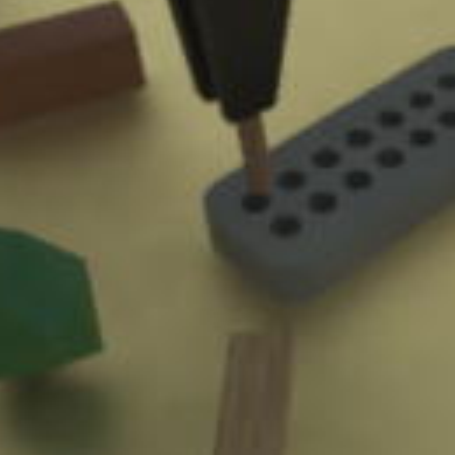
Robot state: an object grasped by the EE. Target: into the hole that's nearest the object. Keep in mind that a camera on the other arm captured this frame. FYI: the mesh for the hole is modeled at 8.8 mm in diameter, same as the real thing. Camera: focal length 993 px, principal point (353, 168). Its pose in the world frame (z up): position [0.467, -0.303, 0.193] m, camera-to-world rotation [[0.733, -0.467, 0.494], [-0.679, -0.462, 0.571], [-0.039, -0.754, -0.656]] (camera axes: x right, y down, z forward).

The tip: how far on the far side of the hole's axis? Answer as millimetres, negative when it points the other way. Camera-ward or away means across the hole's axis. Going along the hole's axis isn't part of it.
-1.5
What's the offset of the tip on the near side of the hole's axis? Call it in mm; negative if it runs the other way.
1.5
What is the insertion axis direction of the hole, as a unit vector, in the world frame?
[0.00, 0.00, -1.00]
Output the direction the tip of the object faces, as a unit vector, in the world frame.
[-0.01, -0.12, -0.99]
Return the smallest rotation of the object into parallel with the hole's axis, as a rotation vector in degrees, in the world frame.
[7, 0, 0]
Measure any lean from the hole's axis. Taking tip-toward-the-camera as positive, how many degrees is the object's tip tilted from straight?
6 degrees
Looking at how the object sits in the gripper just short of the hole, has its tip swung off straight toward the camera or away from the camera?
Its tip has swung 6° toward the camera.
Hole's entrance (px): (255, 202)
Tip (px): (262, 186)
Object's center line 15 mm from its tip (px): (253, 141)
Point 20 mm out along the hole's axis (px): (247, 147)
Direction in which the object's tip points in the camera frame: [0.12, 0.81, 0.58]
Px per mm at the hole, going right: 3.6
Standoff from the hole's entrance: 6.6 mm
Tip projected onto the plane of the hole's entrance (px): (265, 204)
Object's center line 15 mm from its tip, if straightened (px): (257, 144)
